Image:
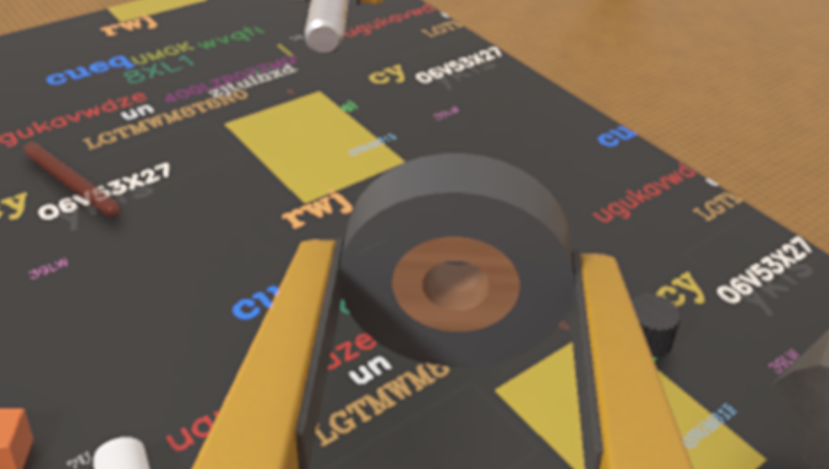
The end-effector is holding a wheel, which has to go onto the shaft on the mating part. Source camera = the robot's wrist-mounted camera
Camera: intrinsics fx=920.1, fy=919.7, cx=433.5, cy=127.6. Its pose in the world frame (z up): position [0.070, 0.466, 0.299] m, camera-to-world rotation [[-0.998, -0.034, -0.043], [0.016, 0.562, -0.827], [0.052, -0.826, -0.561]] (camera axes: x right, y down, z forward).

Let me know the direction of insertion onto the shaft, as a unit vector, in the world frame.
[0.00, -1.00, 0.00]

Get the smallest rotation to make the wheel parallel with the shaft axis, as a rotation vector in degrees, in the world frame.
[-1, 0, 4]

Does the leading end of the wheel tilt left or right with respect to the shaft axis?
right

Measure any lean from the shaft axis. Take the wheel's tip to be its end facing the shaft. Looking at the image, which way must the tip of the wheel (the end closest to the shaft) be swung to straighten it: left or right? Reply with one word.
left

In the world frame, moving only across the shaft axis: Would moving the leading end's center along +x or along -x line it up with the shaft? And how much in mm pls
+x, 27.6 mm
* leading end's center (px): (457, 241)
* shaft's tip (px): (323, 38)
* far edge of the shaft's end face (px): (323, 52)
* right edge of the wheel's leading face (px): (567, 251)
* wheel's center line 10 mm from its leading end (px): (455, 283)
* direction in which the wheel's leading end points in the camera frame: [0.05, -0.55, 0.84]
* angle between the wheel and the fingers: 0°
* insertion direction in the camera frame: [-0.02, -0.56, 0.83]
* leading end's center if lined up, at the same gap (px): (288, 241)
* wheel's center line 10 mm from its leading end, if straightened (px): (460, 284)
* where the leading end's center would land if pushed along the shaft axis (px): (446, 39)
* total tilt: 4°
